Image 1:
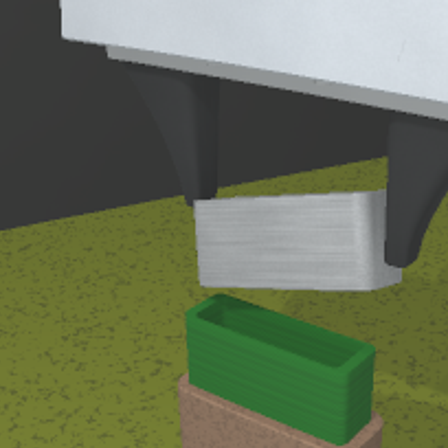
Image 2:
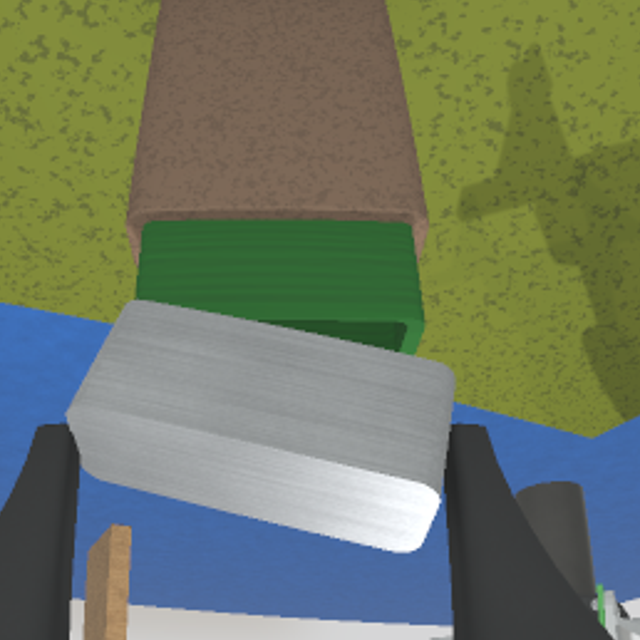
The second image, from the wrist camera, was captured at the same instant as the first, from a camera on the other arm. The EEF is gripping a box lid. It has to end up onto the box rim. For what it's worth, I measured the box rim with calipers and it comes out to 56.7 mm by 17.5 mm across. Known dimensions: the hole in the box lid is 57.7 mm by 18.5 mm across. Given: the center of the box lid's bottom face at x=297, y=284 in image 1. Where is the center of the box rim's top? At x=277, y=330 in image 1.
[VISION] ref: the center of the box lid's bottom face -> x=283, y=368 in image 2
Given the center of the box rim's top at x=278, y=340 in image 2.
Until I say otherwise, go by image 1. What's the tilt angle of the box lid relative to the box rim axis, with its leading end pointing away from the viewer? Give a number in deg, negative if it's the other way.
-20
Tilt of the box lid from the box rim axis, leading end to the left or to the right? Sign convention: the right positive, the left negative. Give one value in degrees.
4
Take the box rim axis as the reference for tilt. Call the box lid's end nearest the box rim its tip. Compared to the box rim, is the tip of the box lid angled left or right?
Right.
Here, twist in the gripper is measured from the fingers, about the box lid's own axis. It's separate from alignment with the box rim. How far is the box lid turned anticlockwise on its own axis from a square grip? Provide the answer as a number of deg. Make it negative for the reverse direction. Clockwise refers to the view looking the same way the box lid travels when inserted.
-2
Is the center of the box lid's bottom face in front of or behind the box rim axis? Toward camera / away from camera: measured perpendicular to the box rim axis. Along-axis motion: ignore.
behind
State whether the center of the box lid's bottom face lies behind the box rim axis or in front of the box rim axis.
behind
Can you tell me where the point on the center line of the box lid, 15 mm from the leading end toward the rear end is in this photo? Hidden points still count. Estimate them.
x=293, y=231
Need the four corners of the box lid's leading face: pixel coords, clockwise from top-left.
x=193, y=286, x=237, y=277, x=407, y=280, x=369, y=291
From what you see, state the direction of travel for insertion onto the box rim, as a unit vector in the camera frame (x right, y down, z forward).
[-0.03, 0.93, 0.37]
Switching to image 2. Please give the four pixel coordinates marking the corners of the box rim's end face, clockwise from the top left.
x=129, y=318, x=428, y=319, x=411, y=364, x=143, y=363
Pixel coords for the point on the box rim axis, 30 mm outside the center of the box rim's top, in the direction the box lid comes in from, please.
x=280, y=483
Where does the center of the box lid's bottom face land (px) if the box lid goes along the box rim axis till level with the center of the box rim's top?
x=282, y=316
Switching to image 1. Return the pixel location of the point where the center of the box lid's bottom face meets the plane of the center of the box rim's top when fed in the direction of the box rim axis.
x=296, y=318
